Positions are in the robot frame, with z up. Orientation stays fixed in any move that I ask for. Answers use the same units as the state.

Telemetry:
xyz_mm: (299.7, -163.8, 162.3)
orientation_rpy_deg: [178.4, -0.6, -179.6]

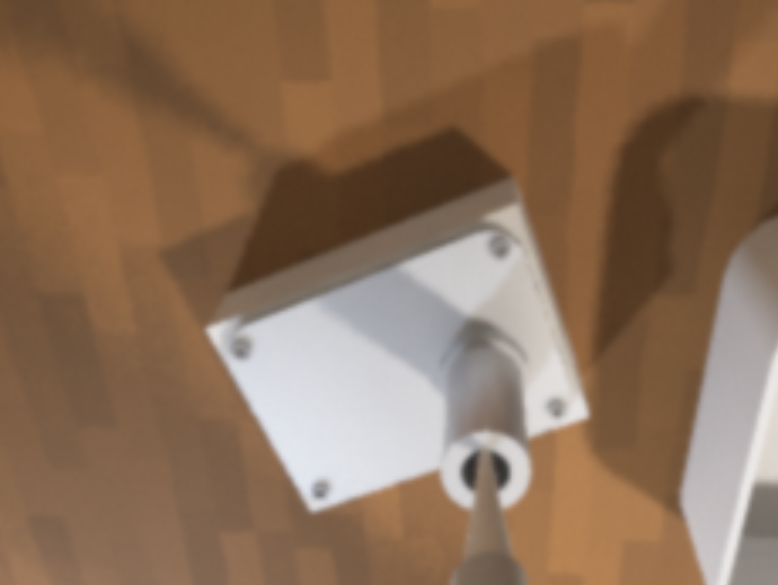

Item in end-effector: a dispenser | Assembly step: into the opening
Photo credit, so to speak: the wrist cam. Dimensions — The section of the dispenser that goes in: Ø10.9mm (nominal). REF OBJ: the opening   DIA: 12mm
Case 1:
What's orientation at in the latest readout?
[178.4, -0.6, -179.6]

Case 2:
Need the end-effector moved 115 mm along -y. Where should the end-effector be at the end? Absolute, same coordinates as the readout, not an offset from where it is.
(299.7, -278.8, 162.3)

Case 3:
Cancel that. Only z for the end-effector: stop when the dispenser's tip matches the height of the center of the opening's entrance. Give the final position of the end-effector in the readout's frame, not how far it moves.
(299.7, -163.8, 162.1)
